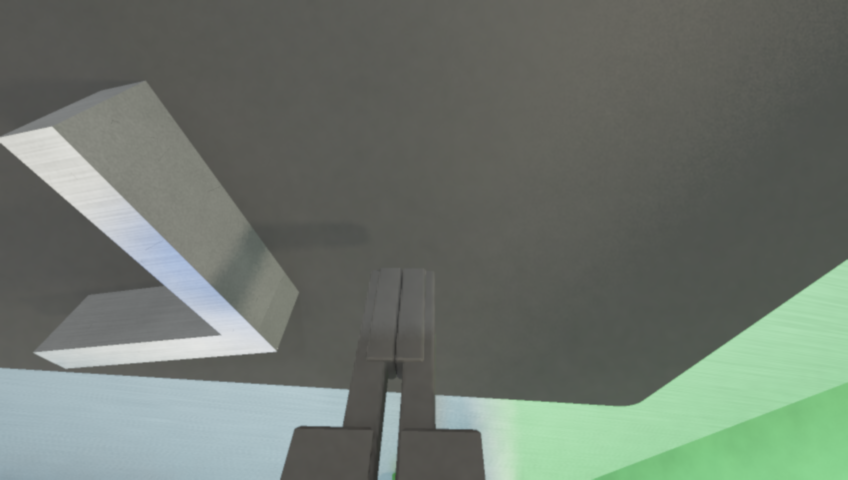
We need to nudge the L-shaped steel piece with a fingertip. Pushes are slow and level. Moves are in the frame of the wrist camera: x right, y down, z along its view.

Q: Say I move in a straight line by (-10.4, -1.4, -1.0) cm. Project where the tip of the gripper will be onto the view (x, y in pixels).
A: (106, 242)

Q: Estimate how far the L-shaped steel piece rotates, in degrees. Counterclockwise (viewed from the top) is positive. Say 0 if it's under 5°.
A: 27

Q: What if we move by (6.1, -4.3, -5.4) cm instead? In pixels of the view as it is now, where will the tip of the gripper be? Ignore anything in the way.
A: (667, 109)

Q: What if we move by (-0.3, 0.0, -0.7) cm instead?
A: (394, 281)

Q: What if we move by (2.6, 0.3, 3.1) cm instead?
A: (460, 278)

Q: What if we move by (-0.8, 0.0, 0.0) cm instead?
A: (381, 278)

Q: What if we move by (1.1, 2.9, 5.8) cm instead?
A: (428, 317)

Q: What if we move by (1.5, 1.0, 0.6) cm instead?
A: (442, 302)
